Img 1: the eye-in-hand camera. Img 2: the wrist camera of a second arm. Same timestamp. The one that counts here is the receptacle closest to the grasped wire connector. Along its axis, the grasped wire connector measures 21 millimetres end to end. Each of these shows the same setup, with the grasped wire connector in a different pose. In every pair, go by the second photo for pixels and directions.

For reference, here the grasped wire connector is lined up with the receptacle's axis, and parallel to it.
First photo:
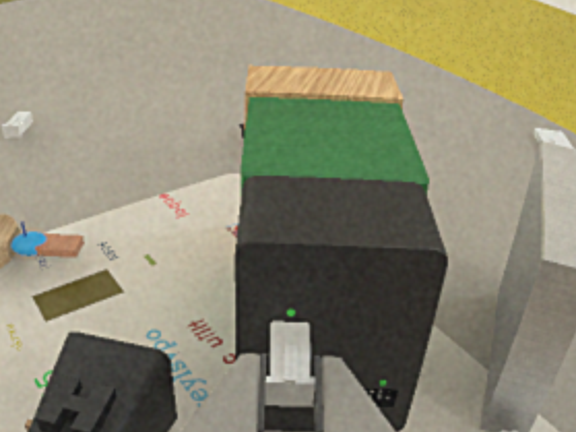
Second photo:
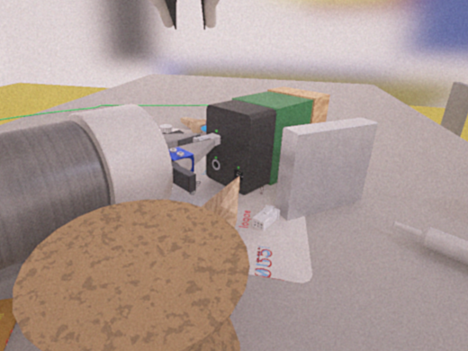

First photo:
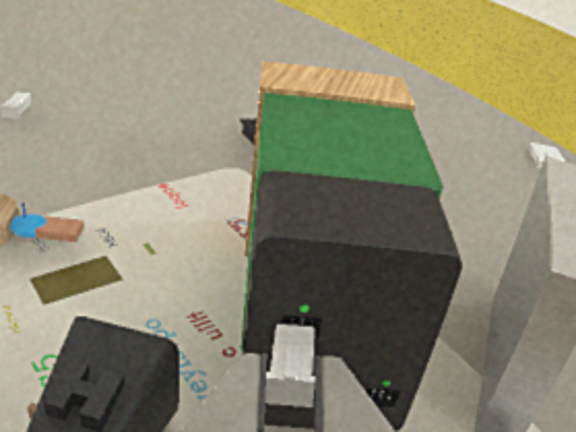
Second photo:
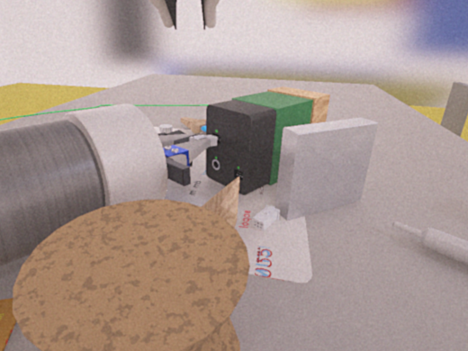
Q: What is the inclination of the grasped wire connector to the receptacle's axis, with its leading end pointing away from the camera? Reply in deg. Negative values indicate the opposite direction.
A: -2
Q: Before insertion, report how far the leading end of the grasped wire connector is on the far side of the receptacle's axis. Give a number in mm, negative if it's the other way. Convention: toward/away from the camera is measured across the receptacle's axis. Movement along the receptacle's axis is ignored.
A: 1.8
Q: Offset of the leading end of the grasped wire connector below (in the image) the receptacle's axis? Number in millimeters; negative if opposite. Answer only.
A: 0.6
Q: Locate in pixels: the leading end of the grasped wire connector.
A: (213, 140)

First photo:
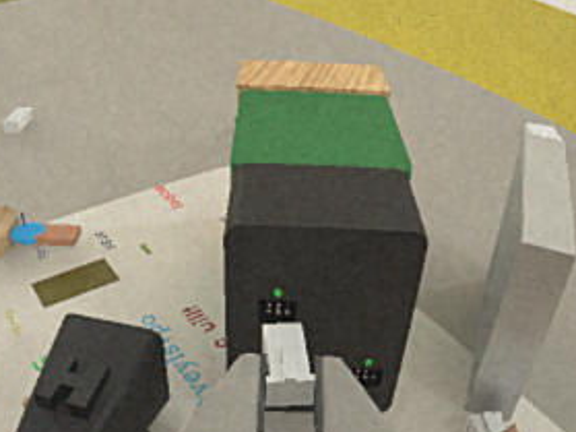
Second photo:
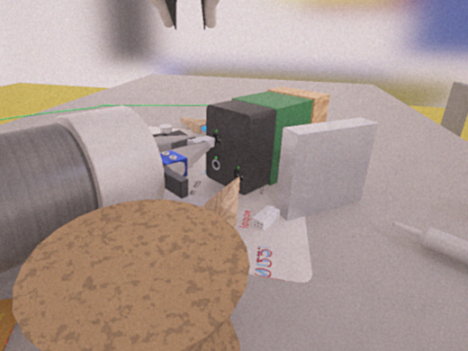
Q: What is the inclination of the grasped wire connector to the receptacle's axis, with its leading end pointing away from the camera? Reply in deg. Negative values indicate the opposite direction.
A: 6
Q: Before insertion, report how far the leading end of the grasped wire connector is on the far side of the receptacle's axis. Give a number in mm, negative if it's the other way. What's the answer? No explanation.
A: -1.3
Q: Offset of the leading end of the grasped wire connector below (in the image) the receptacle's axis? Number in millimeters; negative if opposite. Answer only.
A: 0.6
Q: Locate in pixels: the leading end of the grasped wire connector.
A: (210, 141)

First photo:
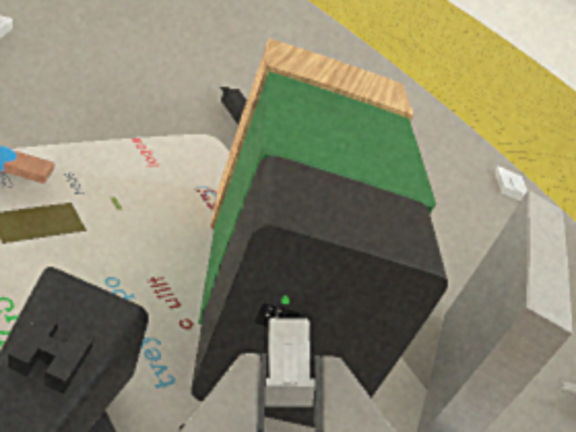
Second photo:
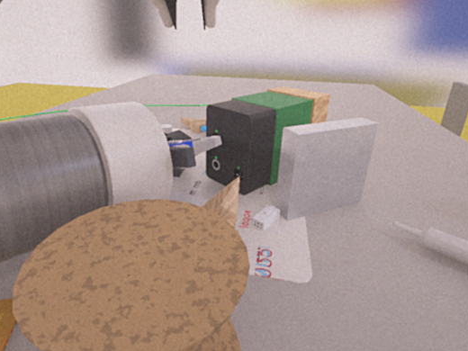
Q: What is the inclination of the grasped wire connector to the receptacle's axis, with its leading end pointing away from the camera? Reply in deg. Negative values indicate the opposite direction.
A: 2
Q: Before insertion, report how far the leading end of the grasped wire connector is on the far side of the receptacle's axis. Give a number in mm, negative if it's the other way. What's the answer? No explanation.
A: -2.8
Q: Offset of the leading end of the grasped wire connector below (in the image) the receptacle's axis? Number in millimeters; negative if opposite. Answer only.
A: 1.4
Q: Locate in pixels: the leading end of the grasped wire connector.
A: (217, 140)

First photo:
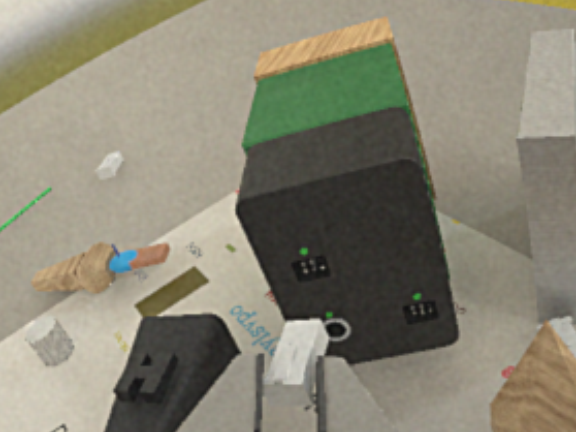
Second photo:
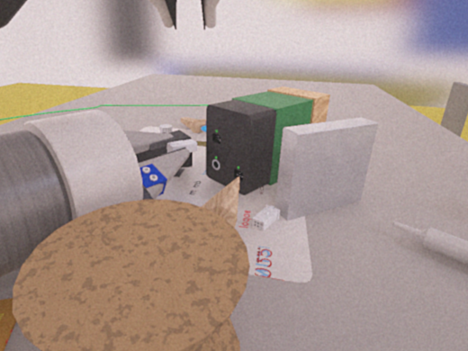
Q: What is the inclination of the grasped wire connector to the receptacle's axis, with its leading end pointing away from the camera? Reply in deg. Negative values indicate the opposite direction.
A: -11
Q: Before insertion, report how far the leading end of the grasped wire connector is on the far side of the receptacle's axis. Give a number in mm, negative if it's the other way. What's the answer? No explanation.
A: 0.0
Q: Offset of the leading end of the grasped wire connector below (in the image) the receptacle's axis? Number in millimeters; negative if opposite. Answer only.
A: 0.0
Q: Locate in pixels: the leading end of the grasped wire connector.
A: (194, 145)

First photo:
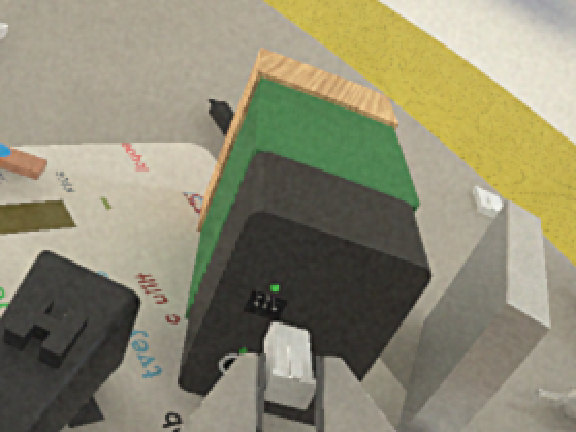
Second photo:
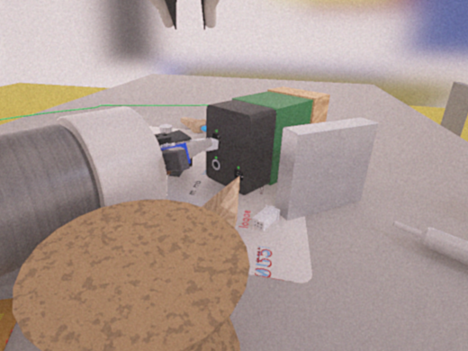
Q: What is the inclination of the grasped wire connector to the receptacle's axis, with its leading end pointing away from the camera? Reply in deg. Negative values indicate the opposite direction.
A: 3
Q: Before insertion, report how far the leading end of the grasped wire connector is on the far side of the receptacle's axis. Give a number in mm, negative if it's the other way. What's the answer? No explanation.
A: -5.1
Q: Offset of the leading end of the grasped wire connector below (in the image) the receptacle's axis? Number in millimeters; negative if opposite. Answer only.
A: 3.3
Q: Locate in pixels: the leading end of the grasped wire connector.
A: (214, 143)
